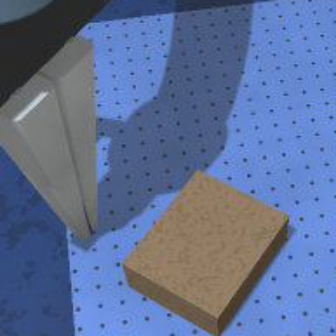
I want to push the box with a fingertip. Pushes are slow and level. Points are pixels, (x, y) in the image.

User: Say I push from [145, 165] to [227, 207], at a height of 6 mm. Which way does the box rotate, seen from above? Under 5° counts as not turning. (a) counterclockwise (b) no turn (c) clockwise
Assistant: c
